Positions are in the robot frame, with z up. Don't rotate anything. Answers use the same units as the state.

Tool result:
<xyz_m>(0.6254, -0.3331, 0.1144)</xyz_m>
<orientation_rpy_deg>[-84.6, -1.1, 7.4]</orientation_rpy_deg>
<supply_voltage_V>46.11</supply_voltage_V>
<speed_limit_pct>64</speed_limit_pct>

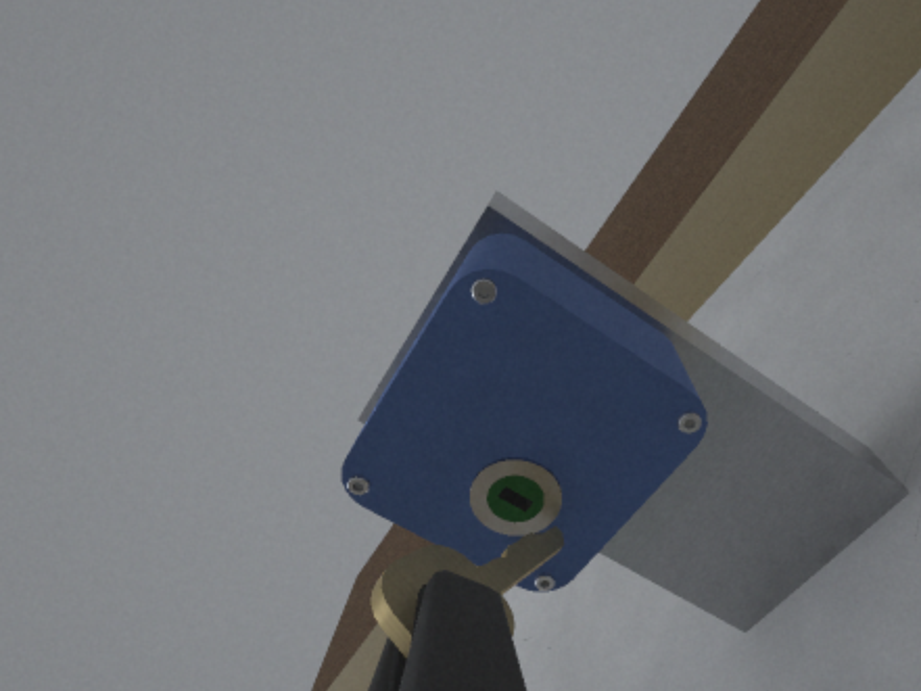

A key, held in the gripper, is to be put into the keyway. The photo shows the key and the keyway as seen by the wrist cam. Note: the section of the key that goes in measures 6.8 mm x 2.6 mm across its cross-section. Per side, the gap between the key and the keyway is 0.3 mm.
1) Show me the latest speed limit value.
64%
